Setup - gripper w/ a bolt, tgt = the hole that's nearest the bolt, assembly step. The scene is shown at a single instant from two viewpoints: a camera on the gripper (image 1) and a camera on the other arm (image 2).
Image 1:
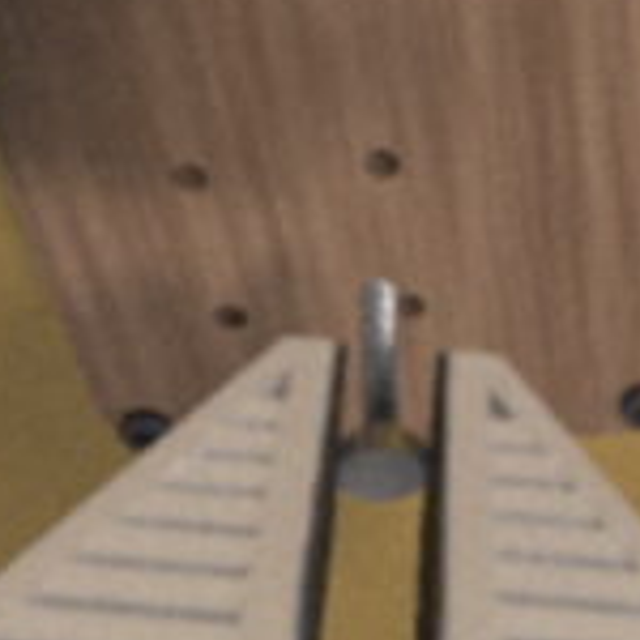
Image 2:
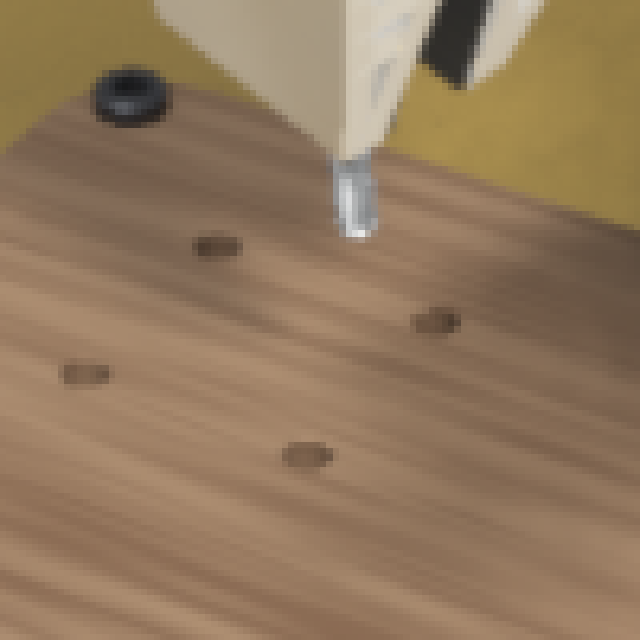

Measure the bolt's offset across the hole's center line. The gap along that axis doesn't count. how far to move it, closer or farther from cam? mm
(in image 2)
farther, 4.5 mm

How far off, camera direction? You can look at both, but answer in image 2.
4.5 mm too close to the camera.

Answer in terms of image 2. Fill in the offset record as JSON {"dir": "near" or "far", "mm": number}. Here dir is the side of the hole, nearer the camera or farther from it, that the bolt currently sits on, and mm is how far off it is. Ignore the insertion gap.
{"dir": "near", "mm": 4.5}

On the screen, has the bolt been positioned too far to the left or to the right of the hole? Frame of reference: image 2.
It has been positioned too far to the right.

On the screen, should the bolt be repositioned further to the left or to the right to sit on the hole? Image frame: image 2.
It should be repositioned further to the left.

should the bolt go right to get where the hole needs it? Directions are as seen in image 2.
no
